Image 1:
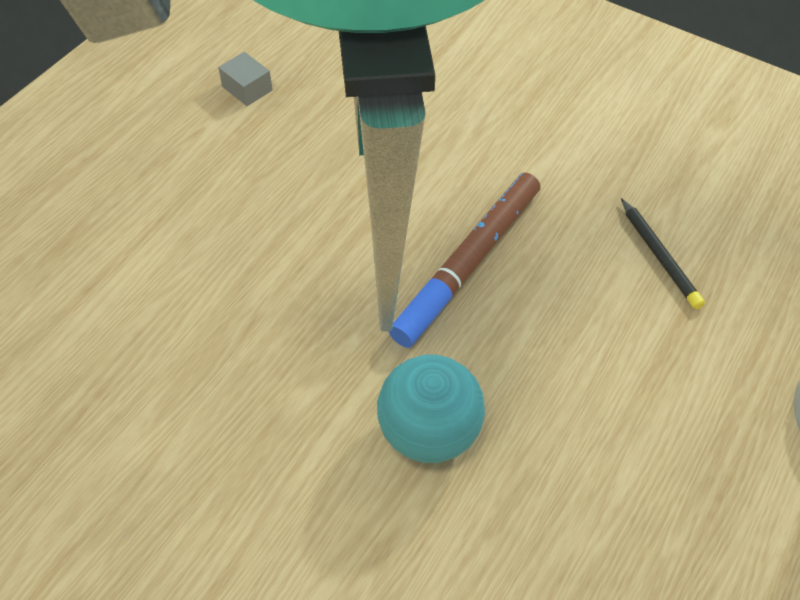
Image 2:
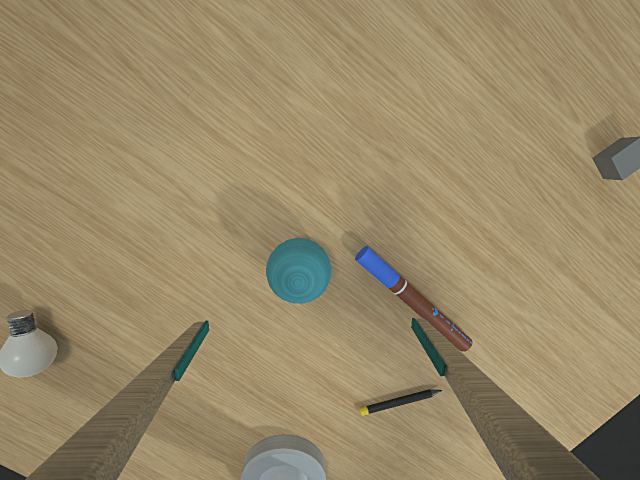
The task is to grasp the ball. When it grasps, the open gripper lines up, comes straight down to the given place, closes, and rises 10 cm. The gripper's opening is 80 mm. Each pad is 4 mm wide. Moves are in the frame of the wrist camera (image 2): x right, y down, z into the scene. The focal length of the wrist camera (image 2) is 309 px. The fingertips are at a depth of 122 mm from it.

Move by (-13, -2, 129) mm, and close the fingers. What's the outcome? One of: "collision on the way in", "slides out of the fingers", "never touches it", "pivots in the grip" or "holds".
holds
